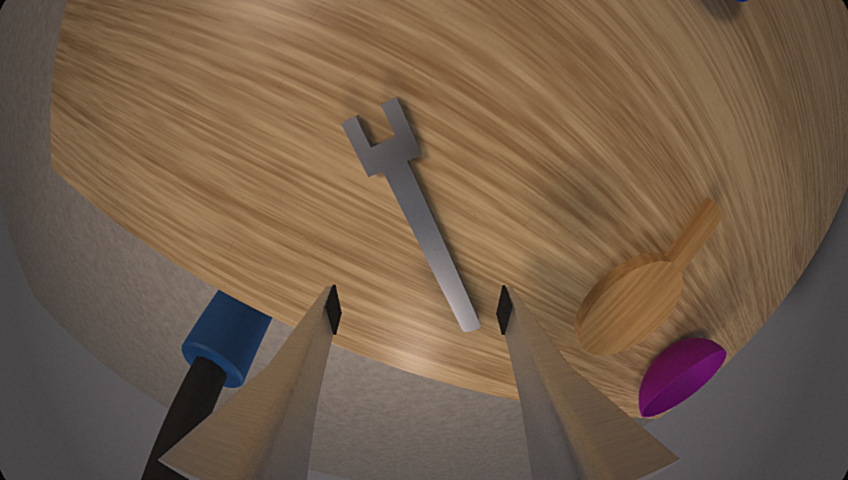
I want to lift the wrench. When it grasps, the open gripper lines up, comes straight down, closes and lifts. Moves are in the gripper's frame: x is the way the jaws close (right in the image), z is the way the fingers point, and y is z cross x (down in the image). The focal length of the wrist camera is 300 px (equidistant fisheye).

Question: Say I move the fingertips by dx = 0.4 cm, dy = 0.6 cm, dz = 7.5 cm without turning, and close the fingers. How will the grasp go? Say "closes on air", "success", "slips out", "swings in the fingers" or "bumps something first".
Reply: success

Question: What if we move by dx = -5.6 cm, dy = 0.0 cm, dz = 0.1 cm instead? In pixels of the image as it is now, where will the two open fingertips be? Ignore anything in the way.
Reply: (236, 291) and (373, 299)

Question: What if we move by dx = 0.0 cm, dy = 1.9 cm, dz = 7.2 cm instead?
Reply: (366, 247) and (472, 248)

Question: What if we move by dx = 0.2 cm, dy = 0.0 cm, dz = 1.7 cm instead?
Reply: (351, 275) and (496, 275)

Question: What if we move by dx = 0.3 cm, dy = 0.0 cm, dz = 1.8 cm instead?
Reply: (352, 275) and (497, 275)
